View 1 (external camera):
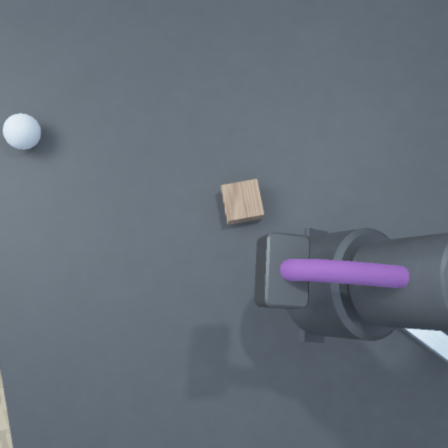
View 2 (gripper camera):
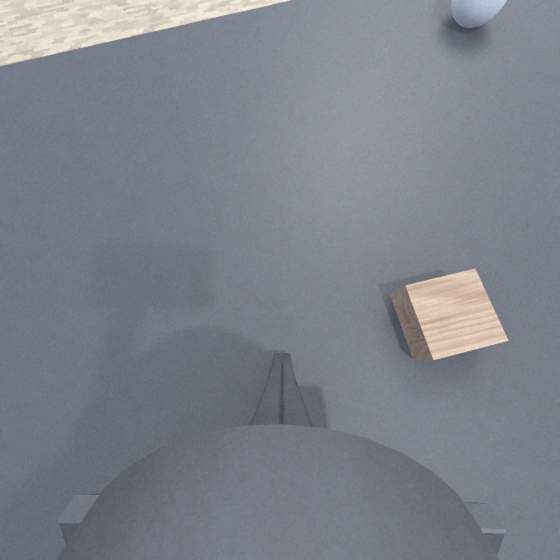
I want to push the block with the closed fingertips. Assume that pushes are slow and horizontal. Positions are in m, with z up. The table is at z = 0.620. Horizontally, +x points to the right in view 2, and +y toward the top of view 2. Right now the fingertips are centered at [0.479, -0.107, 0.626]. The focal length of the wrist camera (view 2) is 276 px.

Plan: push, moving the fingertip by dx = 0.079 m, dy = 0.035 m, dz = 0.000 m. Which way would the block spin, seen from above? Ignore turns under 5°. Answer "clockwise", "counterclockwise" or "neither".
clockwise

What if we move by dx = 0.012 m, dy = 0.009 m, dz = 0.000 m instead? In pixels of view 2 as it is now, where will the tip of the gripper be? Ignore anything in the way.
[305, 337]
